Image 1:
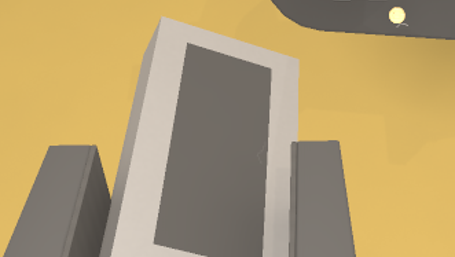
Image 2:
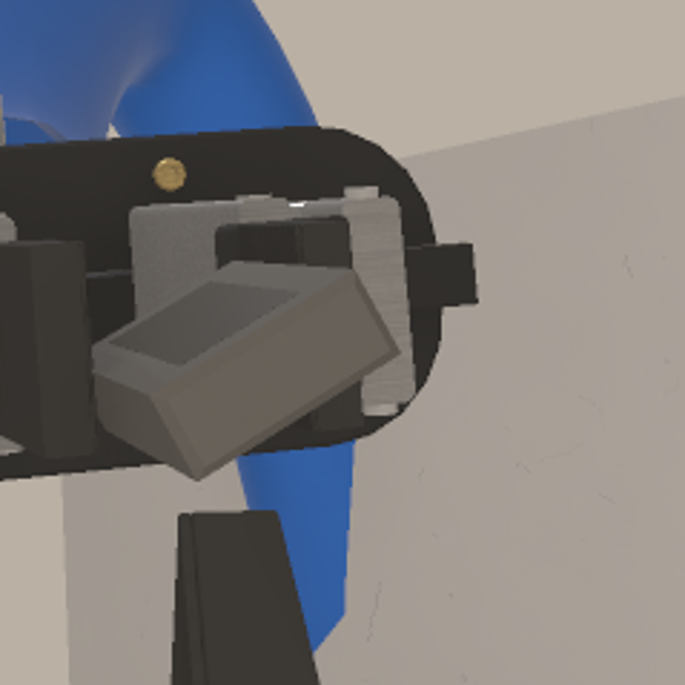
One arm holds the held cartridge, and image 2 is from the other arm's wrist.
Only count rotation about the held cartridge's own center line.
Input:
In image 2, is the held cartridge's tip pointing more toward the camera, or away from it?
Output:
toward
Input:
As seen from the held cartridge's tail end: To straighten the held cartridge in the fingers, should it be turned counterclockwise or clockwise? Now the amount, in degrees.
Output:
25° counterclockwise
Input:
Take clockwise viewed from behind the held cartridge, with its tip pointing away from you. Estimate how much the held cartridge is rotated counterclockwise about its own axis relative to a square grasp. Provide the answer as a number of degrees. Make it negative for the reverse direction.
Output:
-25
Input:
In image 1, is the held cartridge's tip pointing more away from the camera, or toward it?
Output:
away
